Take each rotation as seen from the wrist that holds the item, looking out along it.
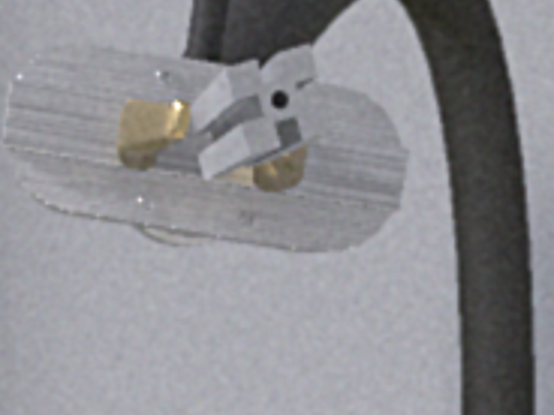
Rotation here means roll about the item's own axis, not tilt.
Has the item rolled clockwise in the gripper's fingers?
Yes

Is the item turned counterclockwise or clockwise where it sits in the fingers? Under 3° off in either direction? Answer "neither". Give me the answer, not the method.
Clockwise
